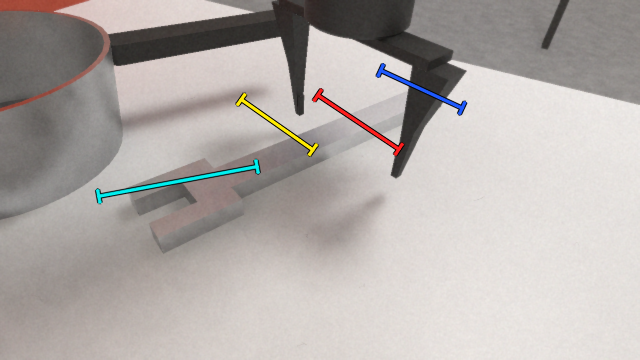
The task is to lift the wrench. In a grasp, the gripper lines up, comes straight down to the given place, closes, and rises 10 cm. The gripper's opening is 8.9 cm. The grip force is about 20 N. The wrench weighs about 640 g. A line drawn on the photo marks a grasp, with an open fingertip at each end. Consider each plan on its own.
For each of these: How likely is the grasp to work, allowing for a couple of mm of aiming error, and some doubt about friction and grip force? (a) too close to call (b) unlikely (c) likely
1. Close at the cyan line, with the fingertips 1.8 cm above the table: b
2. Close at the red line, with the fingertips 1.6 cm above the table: b
